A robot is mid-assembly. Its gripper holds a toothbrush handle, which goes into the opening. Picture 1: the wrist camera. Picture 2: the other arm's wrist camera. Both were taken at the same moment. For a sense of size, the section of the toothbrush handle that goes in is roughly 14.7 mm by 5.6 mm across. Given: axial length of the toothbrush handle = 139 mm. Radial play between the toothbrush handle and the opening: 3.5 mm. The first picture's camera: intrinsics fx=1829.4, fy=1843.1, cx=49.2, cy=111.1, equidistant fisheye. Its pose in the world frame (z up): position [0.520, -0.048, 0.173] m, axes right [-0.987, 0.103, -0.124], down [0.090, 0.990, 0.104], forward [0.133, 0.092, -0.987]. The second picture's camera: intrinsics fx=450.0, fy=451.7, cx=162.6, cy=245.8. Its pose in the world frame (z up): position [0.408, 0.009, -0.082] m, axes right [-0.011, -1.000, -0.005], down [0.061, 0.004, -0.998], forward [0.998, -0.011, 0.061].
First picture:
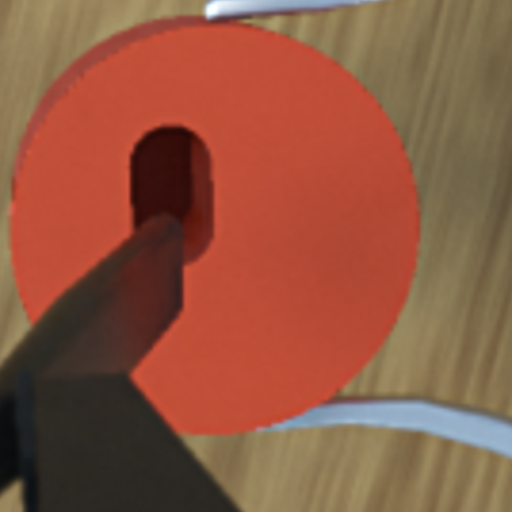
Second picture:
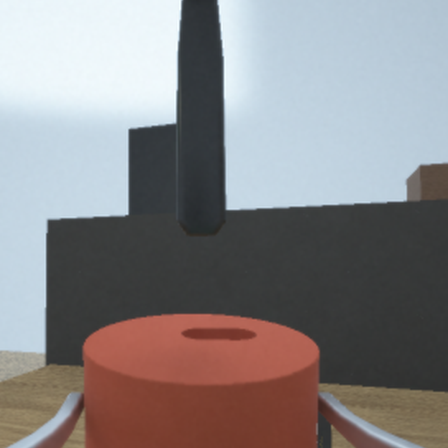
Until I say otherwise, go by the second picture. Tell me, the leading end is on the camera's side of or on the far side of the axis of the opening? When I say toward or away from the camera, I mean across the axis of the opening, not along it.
Far side

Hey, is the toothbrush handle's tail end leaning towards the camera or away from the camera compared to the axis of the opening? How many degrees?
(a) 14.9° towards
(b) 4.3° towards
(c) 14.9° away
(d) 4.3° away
c

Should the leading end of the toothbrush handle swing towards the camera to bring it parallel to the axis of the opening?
No

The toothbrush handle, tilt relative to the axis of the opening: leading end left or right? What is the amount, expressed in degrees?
Right, 0.9°

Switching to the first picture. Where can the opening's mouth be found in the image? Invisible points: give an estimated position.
(172, 196)

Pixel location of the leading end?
(168, 263)

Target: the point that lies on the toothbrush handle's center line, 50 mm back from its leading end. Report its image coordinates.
(87, 345)

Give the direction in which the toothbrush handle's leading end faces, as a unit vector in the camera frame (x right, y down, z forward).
[0.24, -0.10, 0.97]

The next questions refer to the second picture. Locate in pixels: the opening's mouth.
(218, 333)

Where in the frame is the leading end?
(201, 234)

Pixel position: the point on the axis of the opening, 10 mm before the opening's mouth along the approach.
(218, 299)

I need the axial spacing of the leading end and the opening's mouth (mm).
28.5 mm

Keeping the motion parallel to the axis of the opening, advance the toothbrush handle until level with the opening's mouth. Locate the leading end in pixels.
(200, 330)

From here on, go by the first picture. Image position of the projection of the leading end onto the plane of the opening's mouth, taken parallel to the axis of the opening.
(153, 230)

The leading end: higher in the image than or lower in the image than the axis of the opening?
Lower

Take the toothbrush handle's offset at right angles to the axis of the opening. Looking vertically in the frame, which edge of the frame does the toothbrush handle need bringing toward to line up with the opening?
The top edge
